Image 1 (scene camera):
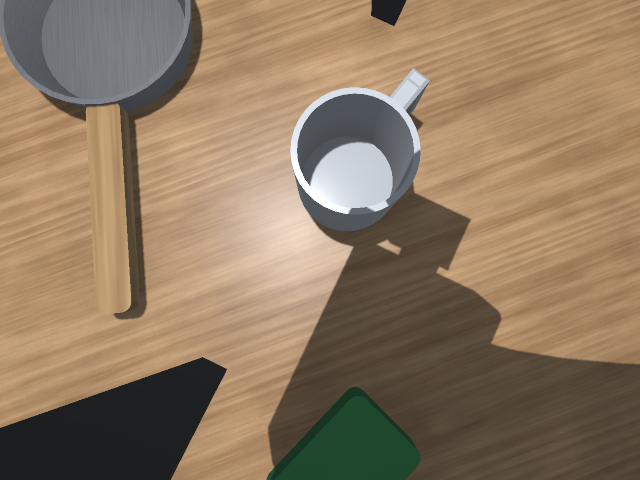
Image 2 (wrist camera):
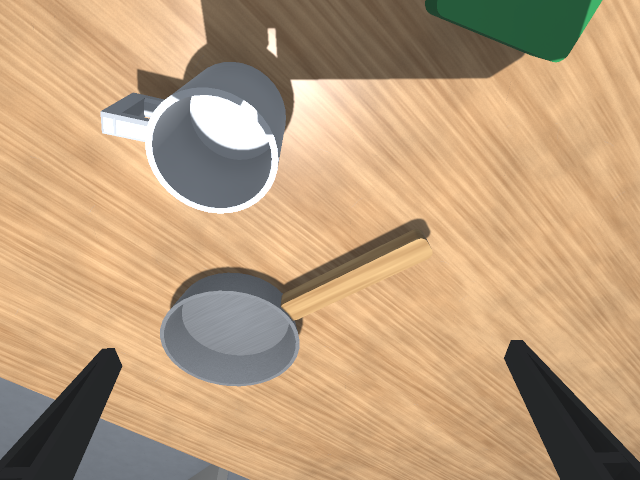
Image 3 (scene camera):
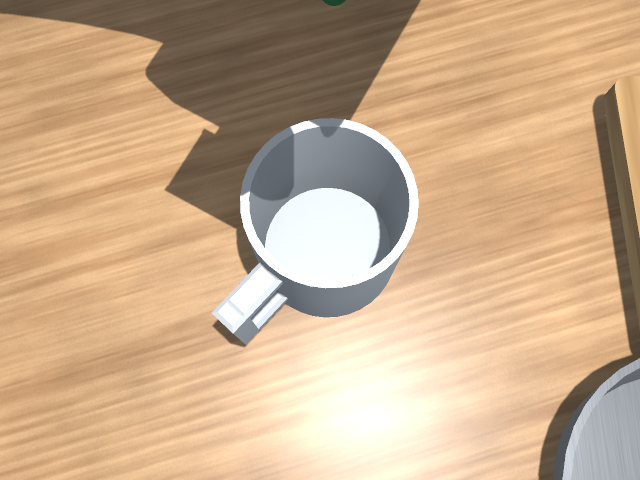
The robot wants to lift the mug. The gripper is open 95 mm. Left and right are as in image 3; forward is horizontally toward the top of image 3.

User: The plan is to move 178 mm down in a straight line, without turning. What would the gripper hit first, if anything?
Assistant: Nothing
